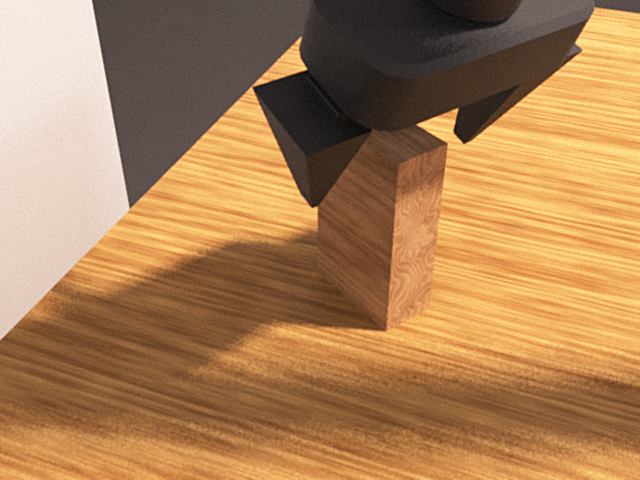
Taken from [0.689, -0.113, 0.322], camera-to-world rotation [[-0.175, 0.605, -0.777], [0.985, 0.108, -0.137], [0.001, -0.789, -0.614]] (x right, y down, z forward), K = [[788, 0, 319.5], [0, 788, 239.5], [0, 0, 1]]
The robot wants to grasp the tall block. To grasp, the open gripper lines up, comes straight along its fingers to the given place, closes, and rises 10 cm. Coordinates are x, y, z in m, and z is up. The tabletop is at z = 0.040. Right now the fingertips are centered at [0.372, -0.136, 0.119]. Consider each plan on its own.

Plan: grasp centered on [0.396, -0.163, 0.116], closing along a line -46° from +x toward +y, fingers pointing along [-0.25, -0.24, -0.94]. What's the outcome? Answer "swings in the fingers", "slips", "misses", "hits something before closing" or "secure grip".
hits something before closing

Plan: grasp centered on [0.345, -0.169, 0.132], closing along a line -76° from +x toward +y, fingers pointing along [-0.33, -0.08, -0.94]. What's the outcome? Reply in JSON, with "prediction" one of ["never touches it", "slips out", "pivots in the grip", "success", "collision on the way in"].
{"prediction": "slips out"}

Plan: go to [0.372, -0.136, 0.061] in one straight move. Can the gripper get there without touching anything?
No

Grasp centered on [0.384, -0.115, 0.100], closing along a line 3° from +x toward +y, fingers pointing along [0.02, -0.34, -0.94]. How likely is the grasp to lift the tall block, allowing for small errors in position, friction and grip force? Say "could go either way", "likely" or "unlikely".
unlikely

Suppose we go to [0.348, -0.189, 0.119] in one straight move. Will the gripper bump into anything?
No.

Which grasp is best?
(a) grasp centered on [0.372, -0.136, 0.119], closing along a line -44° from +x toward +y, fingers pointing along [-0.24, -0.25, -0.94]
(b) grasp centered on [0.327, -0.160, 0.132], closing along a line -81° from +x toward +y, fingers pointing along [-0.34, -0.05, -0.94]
(a)

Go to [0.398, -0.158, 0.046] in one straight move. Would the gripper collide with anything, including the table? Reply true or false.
true

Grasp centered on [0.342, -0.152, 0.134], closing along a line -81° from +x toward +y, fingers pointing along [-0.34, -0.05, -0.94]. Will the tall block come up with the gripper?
No.

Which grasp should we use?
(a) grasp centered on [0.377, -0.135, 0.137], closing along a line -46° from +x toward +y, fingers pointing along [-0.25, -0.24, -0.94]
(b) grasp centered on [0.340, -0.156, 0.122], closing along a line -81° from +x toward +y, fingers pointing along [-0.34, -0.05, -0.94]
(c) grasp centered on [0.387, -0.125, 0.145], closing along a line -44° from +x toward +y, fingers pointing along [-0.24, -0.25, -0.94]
(a)
